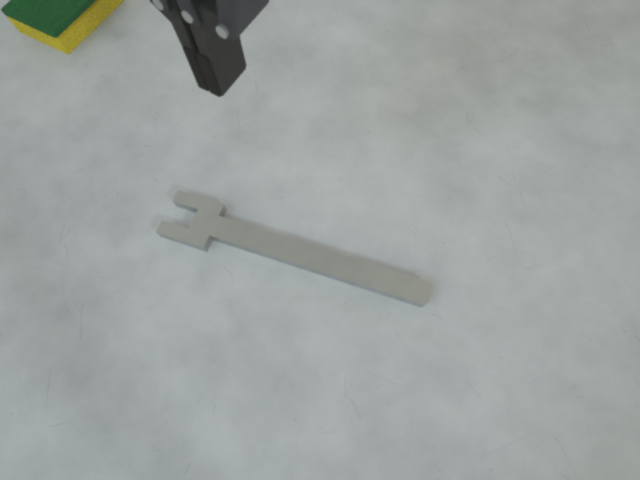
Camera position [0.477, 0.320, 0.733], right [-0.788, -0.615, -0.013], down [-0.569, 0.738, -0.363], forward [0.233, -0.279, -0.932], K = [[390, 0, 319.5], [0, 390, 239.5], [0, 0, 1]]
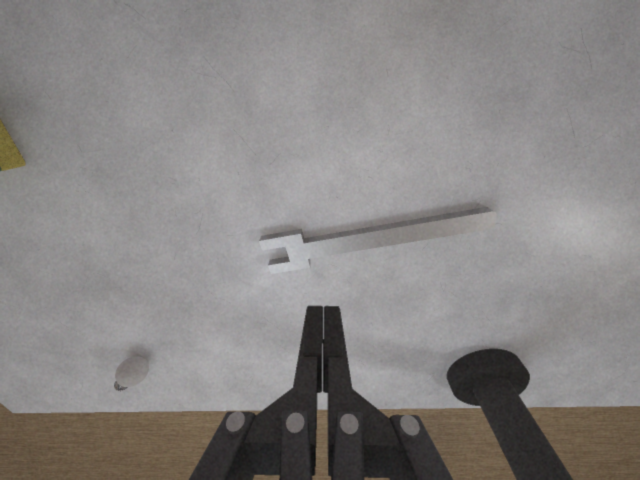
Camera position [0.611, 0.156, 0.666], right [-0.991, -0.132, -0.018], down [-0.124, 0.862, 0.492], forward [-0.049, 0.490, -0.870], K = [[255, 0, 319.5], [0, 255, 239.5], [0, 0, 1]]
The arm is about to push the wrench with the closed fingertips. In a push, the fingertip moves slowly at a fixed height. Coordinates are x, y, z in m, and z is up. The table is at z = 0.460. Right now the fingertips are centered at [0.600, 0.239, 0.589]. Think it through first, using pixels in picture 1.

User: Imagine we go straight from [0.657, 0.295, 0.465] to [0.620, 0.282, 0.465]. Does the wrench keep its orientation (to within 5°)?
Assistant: Center of mass: [281, 249]
Path: [158, 208] to [206, 223]
Looking along the push, its line passes 0.001 m left of the center of mass.
That leaves almost no lever to turn it.
Answer: Yes
